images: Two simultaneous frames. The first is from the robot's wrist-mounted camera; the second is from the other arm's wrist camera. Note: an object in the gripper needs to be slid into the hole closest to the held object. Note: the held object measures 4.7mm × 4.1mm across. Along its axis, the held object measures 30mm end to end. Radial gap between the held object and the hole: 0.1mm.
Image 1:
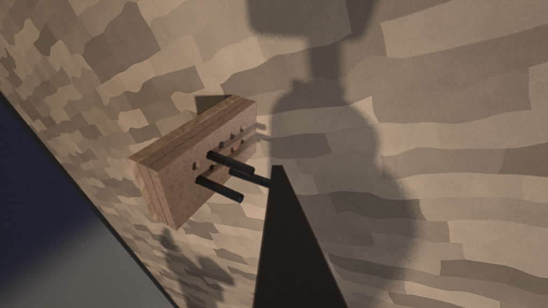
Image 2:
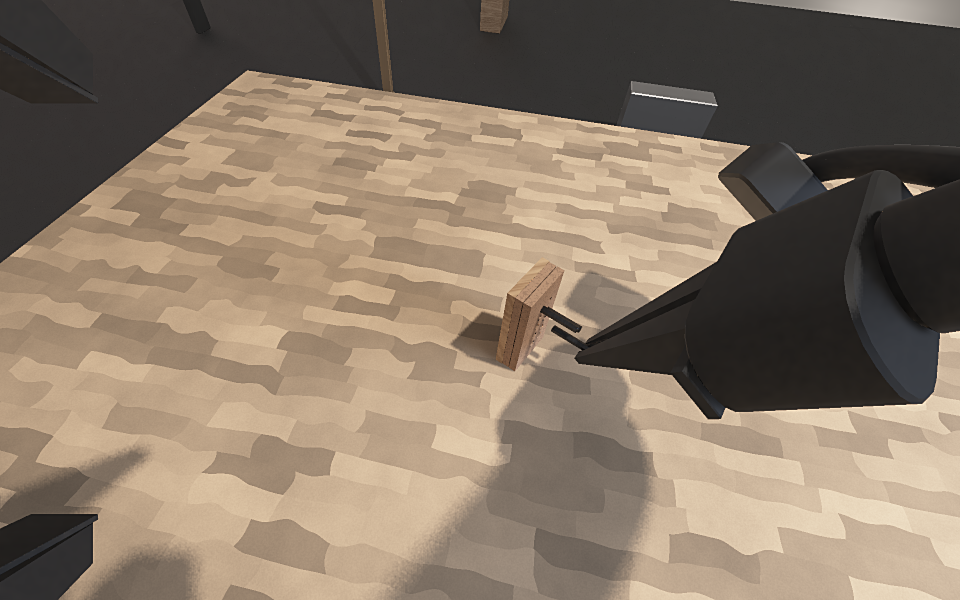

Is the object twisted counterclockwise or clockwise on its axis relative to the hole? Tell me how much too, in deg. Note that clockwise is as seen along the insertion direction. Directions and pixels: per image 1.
Hard to tell from this view: probably between 6 deg clockwise and 25 deg counterclockwise. A closer look or another angle would help.
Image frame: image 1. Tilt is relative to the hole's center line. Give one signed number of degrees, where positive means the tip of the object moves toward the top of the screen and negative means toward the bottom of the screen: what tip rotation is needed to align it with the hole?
3
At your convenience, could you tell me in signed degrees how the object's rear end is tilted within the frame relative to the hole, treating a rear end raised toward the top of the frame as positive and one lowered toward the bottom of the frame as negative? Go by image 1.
+3°
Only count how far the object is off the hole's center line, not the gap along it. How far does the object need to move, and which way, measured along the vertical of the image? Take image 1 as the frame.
2.6 mm toward the bottom
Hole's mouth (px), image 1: [211, 168]
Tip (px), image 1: [230, 170]
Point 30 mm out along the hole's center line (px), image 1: [263, 190]
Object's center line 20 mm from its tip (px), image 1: [266, 182]
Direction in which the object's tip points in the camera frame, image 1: [-0.90, -0.26, 0.34]
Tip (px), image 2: [552, 327]
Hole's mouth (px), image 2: [539, 318]
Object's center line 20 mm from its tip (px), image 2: [580, 345]
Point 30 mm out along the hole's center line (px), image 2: [581, 343]
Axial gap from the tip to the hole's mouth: 9.8 mm
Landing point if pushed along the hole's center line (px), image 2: [539, 319]
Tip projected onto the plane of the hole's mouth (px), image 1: [214, 164]
